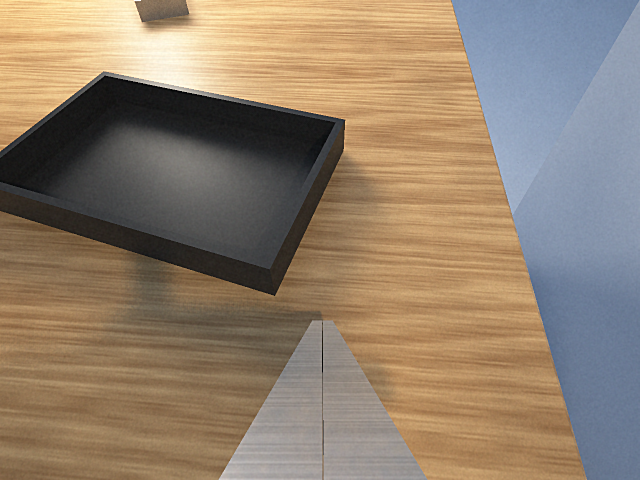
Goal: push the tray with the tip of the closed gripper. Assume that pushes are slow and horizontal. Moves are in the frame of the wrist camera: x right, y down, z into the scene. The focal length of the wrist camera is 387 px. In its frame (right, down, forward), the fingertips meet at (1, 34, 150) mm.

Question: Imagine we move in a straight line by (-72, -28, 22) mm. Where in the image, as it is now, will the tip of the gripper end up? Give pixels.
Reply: (159, 254)

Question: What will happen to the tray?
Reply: It slides along with almost no turn.
